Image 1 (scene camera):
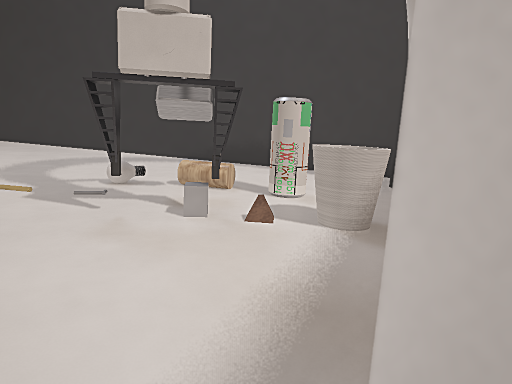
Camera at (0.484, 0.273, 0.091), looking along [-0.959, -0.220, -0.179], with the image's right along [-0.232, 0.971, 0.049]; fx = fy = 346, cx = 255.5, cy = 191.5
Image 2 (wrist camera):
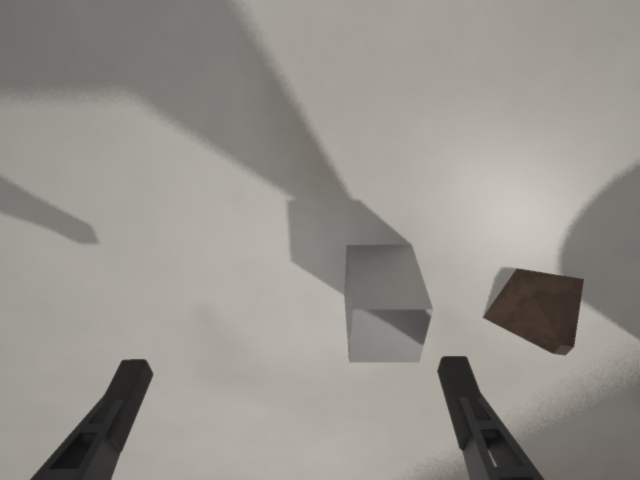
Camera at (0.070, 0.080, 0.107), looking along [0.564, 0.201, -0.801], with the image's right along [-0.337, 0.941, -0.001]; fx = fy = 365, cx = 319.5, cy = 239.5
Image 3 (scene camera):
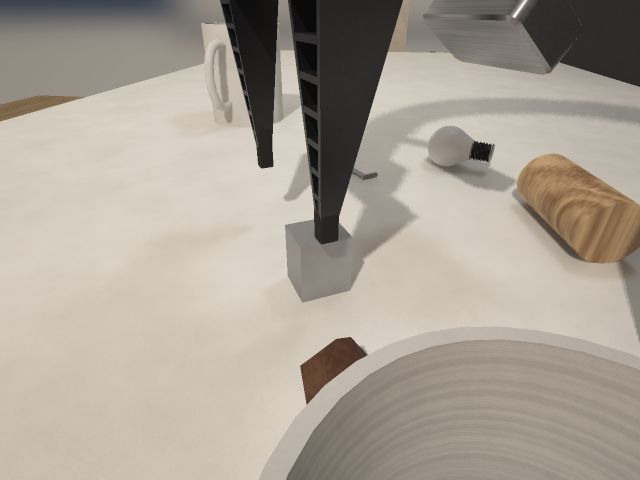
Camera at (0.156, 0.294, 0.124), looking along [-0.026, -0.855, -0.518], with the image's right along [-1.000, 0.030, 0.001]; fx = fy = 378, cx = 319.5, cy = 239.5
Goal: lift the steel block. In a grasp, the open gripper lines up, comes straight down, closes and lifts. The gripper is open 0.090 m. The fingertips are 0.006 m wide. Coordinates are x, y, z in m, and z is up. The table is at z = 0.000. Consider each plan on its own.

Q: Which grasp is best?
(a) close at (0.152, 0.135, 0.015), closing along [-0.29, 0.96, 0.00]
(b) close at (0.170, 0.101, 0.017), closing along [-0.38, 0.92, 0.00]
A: (a)

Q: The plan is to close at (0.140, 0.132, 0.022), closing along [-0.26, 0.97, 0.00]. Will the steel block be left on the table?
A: No.

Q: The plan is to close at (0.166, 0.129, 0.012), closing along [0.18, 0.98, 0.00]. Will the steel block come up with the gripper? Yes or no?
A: No
